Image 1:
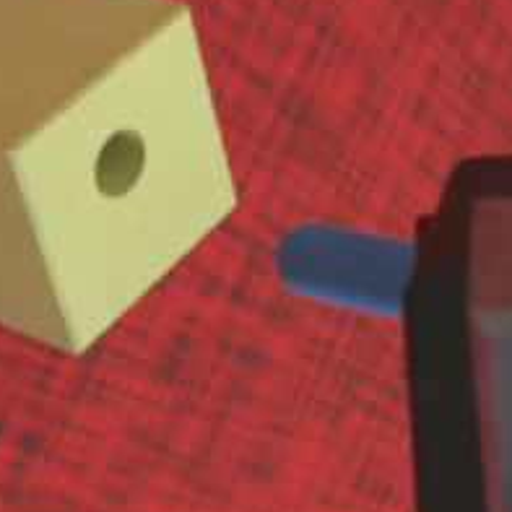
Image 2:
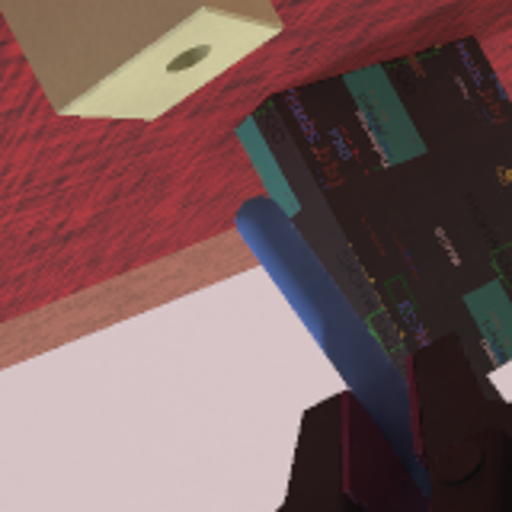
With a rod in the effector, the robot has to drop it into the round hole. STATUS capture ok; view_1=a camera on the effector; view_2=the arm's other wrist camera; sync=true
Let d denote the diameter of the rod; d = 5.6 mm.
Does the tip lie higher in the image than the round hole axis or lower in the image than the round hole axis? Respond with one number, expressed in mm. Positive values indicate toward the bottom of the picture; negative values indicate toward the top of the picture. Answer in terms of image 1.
2.3

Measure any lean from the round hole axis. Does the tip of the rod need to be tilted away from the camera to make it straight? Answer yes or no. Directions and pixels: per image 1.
no

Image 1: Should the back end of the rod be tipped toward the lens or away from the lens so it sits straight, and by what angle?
Away from the lens, 4.5°

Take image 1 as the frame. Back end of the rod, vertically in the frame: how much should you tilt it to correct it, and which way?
5.5°, down
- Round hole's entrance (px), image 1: (120, 163)
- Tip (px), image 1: (284, 252)
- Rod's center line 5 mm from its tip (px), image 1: (336, 264)
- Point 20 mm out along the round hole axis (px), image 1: (321, 233)
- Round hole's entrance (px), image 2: (189, 58)
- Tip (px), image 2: (246, 201)
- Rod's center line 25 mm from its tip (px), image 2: (376, 383)
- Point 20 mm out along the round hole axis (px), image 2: (272, 212)
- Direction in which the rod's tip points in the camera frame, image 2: [-0.58, -0.81, 0.06]
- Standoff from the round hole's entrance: 17.7 mm
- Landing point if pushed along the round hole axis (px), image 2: (172, 63)
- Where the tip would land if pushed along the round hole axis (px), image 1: (108, 189)
